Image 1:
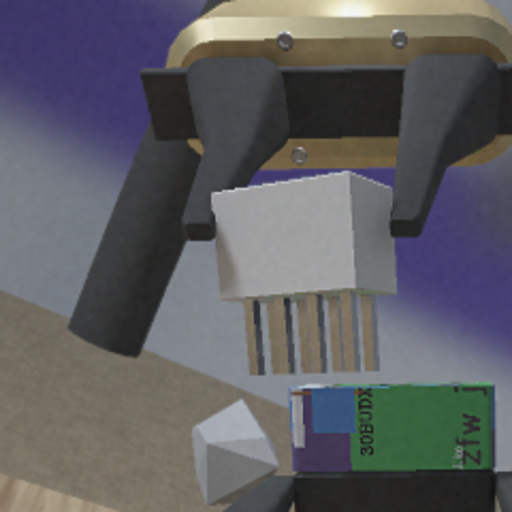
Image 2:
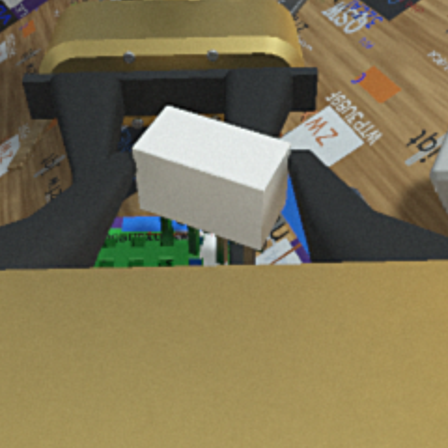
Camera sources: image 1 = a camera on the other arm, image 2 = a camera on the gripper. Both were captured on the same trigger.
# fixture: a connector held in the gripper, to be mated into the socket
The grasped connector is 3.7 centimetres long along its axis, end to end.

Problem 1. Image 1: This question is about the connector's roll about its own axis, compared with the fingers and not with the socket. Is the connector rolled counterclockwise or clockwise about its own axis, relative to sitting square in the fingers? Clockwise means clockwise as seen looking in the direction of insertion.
clockwise

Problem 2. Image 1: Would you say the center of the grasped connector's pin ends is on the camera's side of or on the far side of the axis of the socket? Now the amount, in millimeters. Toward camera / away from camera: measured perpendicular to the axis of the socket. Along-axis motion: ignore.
far side, 2.3 mm

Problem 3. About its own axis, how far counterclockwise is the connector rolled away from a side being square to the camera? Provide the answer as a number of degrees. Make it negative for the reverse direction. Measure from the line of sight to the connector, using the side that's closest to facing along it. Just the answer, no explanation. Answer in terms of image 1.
-34

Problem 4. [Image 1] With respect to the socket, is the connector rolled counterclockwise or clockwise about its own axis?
clockwise

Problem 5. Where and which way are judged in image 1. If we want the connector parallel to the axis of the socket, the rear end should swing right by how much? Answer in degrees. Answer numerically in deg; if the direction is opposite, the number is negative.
1
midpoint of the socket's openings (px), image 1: [395, 384]
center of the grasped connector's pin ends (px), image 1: [314, 373]
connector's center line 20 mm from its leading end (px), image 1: [307, 276]
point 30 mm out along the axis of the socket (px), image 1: [391, 239]
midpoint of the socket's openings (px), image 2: [151, 251]
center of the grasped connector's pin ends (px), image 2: [214, 245]
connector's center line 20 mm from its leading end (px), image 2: [213, 195]
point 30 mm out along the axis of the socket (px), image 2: [139, 175]
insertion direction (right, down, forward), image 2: [-0.01, 0.71, 0.70]
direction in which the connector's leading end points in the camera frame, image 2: [-0.03, 0.71, 0.70]
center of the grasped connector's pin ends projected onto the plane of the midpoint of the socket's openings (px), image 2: [214, 251]
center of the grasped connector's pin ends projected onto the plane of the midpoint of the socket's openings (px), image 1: [315, 386]
